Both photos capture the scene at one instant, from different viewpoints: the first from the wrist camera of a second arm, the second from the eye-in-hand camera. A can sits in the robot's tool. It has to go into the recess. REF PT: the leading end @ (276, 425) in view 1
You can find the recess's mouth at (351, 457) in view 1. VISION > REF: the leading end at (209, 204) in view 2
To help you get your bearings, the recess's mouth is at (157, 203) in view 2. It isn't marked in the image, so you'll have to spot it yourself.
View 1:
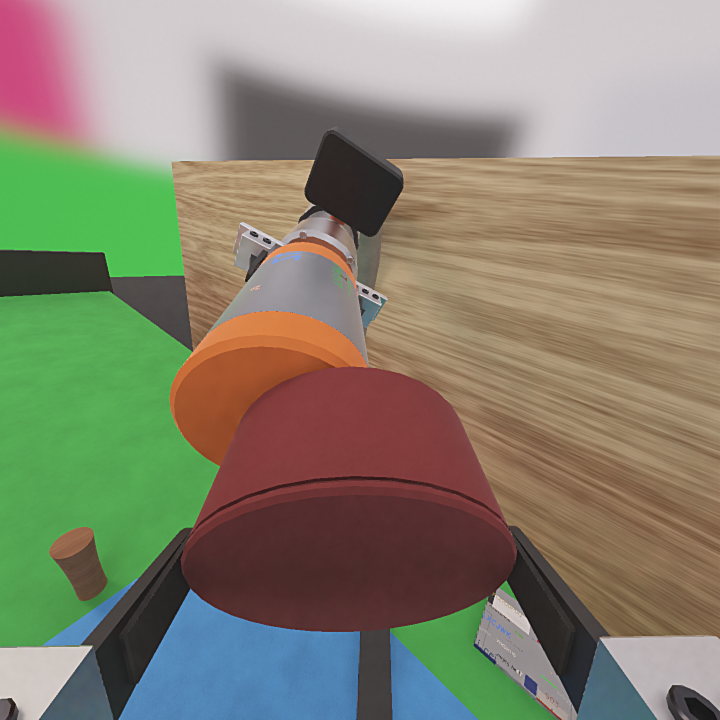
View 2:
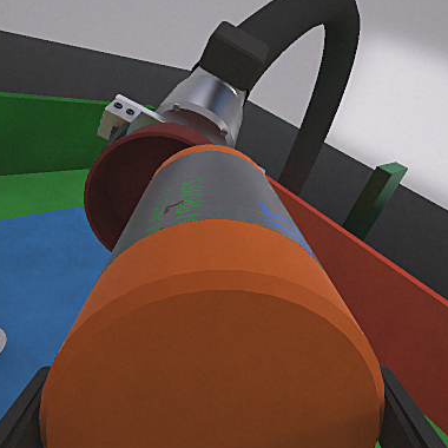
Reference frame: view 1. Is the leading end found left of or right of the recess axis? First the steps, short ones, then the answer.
Leading end at (276, 425), recess at (351, 457)
Gap along the axis ≈ 2.3 mm
Pushed straight in, it lands at (274, 431)
Its miss has a component of 79.0 px left
Scale that way ≈ 3.39 px/mm
Offset = 79.0 / 3.39 = 23.3 mm
So: left
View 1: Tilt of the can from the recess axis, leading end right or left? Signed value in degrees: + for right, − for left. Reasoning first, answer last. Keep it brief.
Leading end at (276, 425)
50 mm back along its center line: (297, 339)
If it were straight, that would be at (301, 340)
The difference has a component of 4.2 px left
At about 2.33 px/mm, that's 4.2 / 2.33 = 1.8 mm
Its tail end leans asin(1.8 / 50) = 2° that way, so its leading end points right
So: +2
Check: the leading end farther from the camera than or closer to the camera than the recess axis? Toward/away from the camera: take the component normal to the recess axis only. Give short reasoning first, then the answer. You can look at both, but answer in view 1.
View 1: leading end at (276, 425), recess at (351, 457)
View 2: leading end at (209, 204), recess at (157, 203)
Let g be the gap along the axis, d the offset away from view 1's camera, and s the offset to the right in view 1
s ≈ -23.3 mm
In view 1 it looks 9.0 mm out along the axis: 0.79 g - 0.6 d - 0.1 s = 9.0
In view 2 it looks -9.5 mm out along the axis: 0.4 g + 0.91 d + 0.12 s = -9.5
Solving: g = 2.1 mm, d = -8.3 mm
So: closer
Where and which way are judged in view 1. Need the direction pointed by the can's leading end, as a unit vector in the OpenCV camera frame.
[0.07, 0.57, -0.82]
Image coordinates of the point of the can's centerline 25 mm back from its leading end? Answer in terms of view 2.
(210, 228)
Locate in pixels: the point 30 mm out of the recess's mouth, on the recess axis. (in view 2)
(143, 232)
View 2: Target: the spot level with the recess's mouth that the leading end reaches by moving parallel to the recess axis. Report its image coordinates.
(209, 203)
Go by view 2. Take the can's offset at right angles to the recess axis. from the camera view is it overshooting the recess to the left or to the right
to the right
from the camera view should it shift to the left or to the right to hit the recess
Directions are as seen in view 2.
to the left
